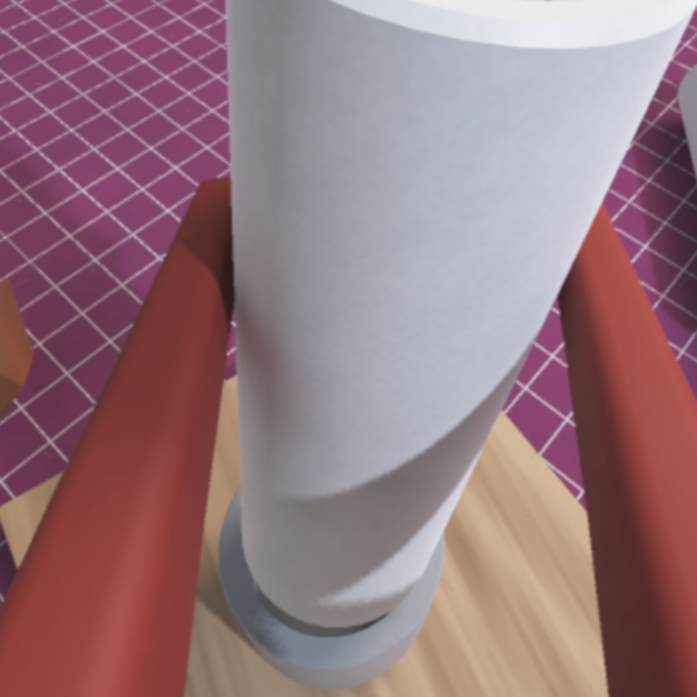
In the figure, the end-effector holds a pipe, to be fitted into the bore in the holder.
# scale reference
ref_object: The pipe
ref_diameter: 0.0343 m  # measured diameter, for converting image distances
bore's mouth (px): (332, 538)
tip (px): (338, 523)
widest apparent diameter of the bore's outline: 187 px
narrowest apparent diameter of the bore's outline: 174 px
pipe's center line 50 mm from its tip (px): (371, 367)
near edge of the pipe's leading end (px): (348, 626)
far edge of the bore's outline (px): (326, 453)
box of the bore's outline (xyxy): [243, 452, 420, 637]
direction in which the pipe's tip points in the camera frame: [-0.14, 0.69, 0.71]
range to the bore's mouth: 15.2 cm
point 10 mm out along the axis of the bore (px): (331, 522)
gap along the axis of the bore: 14 mm
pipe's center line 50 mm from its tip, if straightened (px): (330, 402)
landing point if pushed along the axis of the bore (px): (340, 545)
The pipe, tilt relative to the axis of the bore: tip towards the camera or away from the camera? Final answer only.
towards
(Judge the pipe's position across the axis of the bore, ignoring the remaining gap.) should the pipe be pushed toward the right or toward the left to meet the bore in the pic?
toward the left
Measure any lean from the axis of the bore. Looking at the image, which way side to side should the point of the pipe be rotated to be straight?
Right
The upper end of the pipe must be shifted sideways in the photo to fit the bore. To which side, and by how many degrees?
Left, 6°
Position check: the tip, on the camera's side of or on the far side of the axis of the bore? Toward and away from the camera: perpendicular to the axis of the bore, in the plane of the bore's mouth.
camera's side
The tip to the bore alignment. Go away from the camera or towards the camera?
away
